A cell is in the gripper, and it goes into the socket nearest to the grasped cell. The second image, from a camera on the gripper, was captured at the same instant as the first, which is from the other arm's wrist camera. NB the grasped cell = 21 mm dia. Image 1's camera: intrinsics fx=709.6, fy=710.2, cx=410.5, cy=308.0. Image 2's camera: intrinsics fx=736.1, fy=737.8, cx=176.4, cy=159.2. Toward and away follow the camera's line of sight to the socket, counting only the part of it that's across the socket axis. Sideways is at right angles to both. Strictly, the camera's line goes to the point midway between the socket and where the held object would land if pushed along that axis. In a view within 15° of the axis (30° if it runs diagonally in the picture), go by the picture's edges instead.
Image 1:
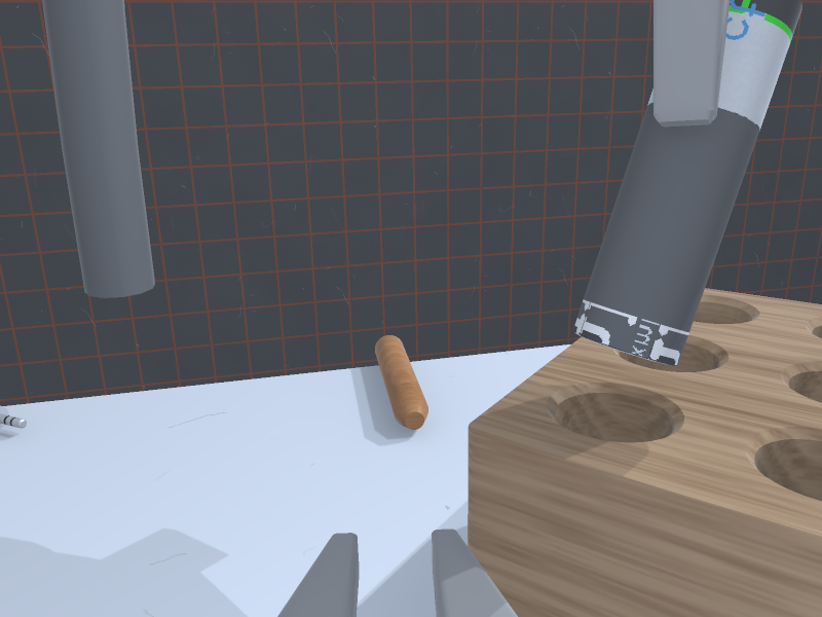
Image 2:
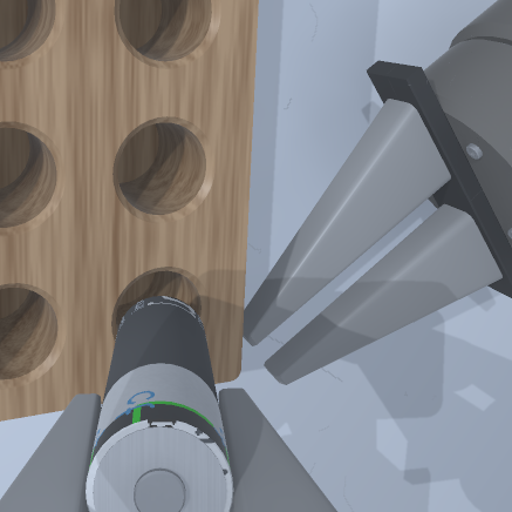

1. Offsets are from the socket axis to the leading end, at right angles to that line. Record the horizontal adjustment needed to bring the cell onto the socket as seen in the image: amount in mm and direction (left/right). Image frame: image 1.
1 mm left

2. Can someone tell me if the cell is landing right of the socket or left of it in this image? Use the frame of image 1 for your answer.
It's landing right of it.

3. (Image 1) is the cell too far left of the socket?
no

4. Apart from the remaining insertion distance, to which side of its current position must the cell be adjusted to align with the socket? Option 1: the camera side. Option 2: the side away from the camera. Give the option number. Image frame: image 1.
1

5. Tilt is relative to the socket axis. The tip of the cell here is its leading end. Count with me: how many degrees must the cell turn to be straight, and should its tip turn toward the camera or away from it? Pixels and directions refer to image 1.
17 degrees, away from the camera.

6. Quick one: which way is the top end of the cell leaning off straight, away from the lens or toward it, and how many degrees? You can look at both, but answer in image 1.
Away from the lens, 17°

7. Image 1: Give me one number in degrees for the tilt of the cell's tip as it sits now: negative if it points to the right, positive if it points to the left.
+14°

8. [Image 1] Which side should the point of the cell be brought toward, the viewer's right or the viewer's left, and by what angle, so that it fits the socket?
The viewer's right, 14°
